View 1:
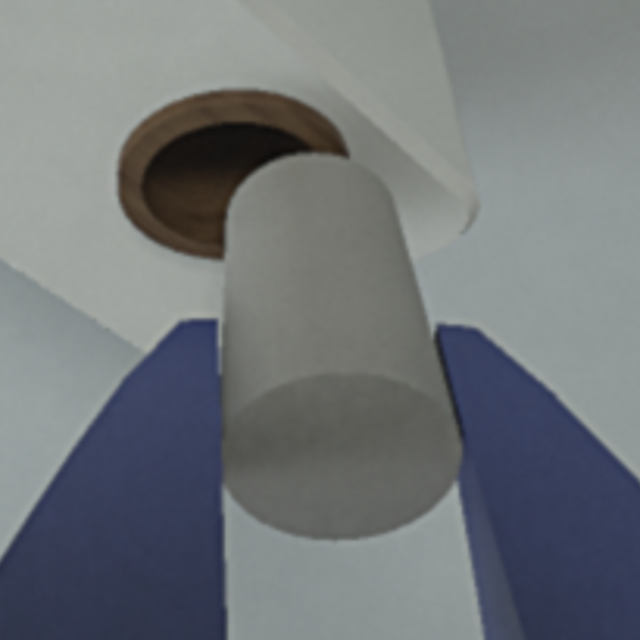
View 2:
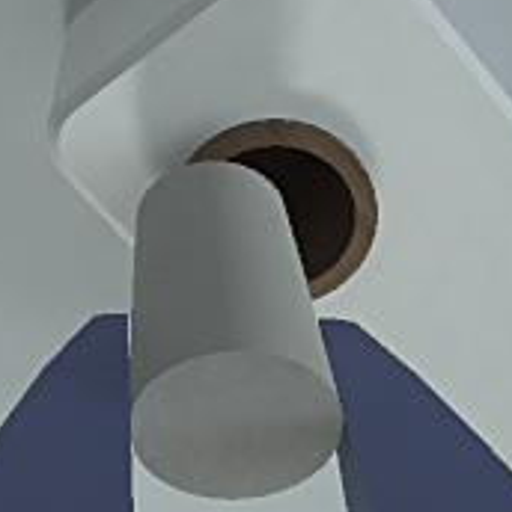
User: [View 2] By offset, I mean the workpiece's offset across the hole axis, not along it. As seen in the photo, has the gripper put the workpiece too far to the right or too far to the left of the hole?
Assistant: It has put it too far to the left.

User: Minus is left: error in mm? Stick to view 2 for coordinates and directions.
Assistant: -8.8 mm

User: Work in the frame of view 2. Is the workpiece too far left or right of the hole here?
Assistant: left

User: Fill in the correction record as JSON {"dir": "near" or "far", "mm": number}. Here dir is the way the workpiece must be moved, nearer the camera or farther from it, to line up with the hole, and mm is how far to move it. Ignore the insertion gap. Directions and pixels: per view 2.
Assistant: {"dir": "far", "mm": 3.5}

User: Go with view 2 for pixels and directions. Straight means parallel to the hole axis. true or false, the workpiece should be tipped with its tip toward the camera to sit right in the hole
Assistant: false
